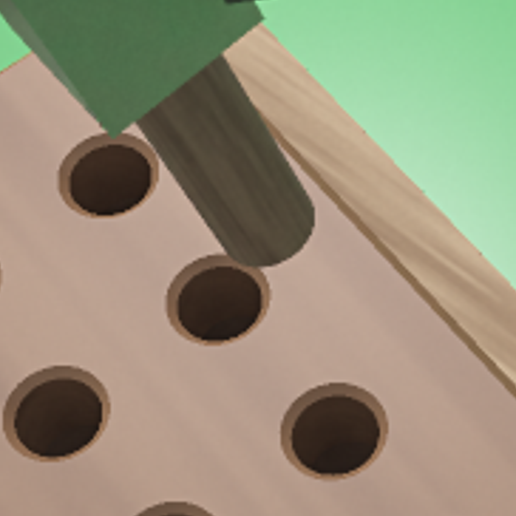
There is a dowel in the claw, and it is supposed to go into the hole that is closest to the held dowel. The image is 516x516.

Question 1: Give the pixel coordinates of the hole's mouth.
x=334, y=431
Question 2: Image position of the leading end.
x=267, y=223
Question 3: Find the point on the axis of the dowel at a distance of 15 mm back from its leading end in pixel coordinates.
x=198, y=117
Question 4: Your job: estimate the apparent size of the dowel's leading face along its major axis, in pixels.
100
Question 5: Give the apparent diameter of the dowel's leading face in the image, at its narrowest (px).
81
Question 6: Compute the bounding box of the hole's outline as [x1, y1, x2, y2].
[289, 391, 378, 471]
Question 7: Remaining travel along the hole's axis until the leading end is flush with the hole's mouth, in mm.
36.2 mm
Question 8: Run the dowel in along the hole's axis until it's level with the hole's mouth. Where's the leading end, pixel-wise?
x=334, y=432
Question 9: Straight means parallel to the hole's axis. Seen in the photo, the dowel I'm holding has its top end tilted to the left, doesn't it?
Yes
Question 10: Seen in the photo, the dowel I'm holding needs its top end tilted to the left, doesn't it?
No
